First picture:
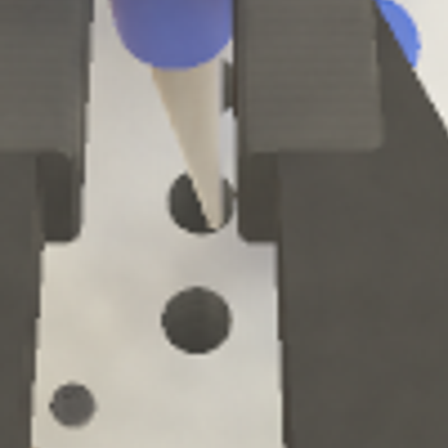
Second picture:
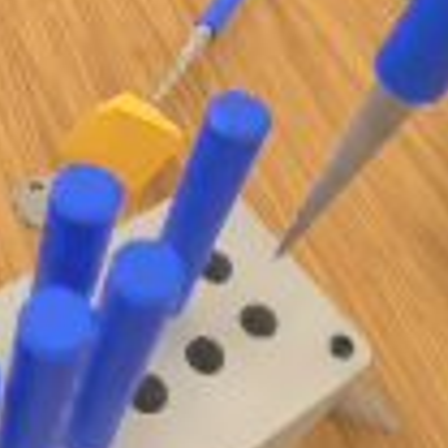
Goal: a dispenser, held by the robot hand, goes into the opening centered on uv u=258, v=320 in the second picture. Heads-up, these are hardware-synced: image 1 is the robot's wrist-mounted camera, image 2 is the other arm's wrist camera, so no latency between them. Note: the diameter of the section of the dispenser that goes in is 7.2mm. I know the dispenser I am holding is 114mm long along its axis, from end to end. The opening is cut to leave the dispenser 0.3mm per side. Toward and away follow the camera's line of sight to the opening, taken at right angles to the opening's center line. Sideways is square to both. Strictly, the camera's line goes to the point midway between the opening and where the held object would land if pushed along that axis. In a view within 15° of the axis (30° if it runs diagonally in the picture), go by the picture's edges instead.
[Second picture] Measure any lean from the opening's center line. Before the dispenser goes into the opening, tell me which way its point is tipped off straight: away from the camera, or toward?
Away
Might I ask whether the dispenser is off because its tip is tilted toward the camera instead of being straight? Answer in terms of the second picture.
No
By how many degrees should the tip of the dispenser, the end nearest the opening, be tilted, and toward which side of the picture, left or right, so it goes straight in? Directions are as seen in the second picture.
3° to the right
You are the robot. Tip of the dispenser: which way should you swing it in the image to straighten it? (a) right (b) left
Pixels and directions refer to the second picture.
a
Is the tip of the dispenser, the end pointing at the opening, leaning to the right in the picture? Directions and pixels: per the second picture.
No
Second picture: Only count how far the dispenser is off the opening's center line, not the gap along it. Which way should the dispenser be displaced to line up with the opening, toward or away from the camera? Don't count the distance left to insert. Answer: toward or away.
away
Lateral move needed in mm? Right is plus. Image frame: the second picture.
3.1 mm
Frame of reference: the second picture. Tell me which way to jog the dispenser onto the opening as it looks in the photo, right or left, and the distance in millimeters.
Right, 3.1 millimeters
